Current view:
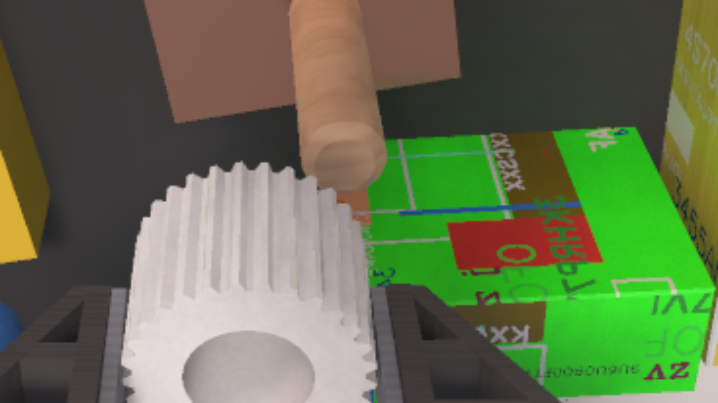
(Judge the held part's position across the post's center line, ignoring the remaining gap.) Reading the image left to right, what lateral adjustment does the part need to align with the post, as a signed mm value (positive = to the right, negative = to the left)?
+14.0 mm

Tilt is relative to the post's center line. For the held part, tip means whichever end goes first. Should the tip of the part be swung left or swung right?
It should be swung left.

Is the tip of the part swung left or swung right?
It's swung right.

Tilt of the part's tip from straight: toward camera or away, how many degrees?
Toward, 3°

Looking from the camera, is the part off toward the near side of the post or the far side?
Near side

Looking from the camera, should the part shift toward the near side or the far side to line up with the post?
Far side

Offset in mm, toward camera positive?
10.4 mm
